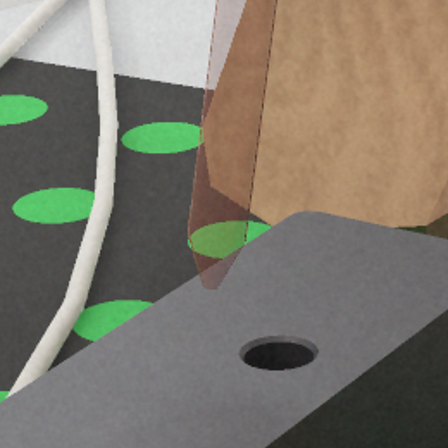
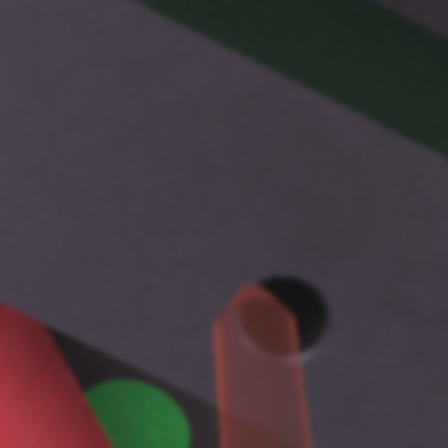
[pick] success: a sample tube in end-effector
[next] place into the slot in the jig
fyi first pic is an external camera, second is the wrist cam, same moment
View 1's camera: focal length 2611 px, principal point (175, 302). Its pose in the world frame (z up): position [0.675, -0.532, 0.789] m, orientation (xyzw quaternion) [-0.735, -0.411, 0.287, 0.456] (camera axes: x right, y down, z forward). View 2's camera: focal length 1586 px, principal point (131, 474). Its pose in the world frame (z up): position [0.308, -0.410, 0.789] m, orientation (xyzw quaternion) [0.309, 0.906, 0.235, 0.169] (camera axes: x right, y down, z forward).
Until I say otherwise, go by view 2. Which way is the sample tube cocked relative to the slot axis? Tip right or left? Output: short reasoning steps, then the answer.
Tip at (250, 291)
20 mm back along its center line: (261, 400)
If it were straight, that would be at (230, 376)
The difference has a component of 34.7 px right
At about 9.85 px/mm, that's 34.7 / 9.85 = 3.5 mm
Its back end leans asin(3.5 / 20) = 10° that way, so its tip points left
Final answer: left
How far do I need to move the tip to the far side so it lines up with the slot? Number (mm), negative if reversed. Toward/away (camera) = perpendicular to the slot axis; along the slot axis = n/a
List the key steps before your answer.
View 2: tip at (250, 291), slot at (283, 320)
View 1: tip at (210, 287), slot at (278, 352)
Let g be the gap along the axis, d the offset away from view 2's camera, and s the offset to the right in view 2
s ≈ -4.4 mm
In view 2 it looks -2.6 mm out along the axis: 0.45 g + 0.89 d + 0.02 s = -2.6
In view 1 it looks 10.0 mm out along the axis: 0.9 g - 0.13 d + 0.42 s = 10.0
Solving: g = 11.9 mm, d = -8.8 mm
Final answer: 8.8
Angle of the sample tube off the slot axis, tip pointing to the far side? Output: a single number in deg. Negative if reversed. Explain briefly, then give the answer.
Tip at (250, 291)
20 mm back along its center line: (261, 400)
If it were straight, that would be at (230, 376)
The difference has a component of 19.7 px to the far side
At about 8.57 px/mm, that's 19.7 / 8.57 = 2.3 mm
Its back end leans asin(2.3 / 20) = 7° that way, so its tip points to the near side
Final answer: -7
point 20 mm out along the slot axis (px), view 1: (274, 230)
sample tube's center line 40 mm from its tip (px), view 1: (243, 23)
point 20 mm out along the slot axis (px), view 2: (268, 401)
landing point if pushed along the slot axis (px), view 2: (260, 247)
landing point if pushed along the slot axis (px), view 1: (213, 359)
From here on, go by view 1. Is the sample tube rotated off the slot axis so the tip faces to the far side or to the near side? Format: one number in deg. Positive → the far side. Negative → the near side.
-8
